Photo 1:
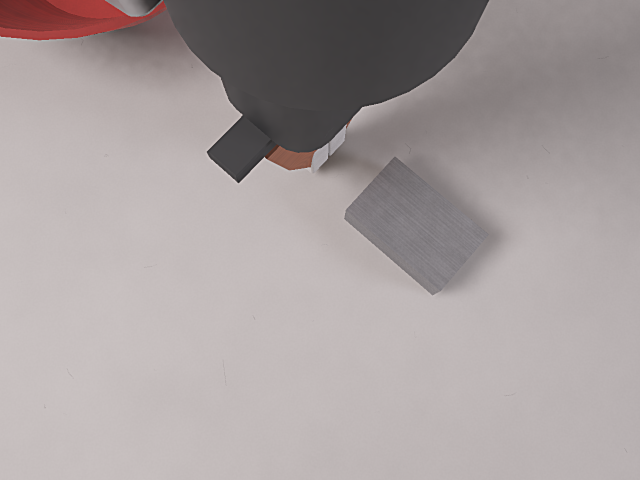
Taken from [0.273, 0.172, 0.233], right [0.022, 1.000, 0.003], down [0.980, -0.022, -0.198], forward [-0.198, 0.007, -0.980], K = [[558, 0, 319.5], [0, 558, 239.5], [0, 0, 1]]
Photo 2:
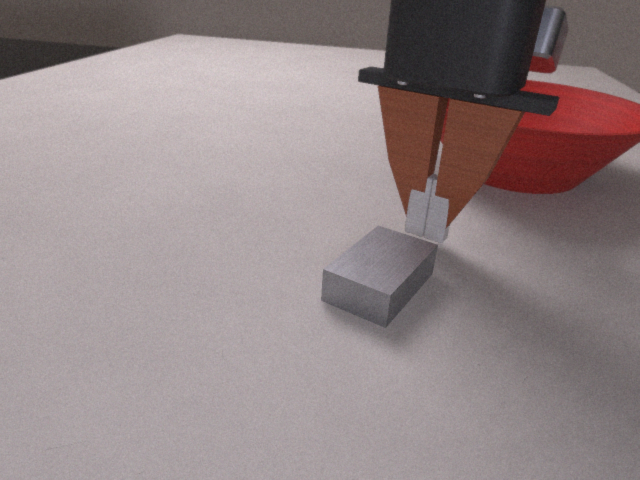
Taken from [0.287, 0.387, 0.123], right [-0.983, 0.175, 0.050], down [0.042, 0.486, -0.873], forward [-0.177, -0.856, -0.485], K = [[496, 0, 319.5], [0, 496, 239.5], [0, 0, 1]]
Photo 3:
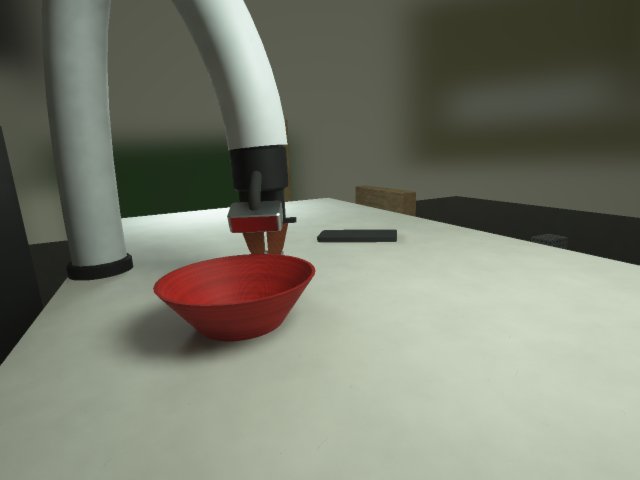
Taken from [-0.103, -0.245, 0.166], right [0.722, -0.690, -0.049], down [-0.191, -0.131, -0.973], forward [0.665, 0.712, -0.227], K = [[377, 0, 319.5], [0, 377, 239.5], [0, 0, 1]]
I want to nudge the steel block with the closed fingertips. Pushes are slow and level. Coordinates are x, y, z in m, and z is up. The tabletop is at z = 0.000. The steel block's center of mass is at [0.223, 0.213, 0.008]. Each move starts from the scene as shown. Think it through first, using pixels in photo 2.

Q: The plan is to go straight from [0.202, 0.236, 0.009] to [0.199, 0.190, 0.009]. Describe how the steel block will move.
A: Center of mass: [381, 271]
Path: [447, 297] to [415, 241]
Looking along the push, its line passes 0.022 m right of the center of mass.
Pushing on the right turns it counterclockwise.
Answer: It slides, and turns counterclockwise by about 30° (seen from above).

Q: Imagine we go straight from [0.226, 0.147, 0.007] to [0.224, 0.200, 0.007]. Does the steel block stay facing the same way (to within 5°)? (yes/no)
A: Center of mass: [381, 271]
Path: [342, 207] to [372, 257]
The line of the push goes through the center of mass.
The fingertip meets that side 44° from head-on, so it slides along it, and the force ends up left of the center of mass.
That turns it clockwise.
Answer: no
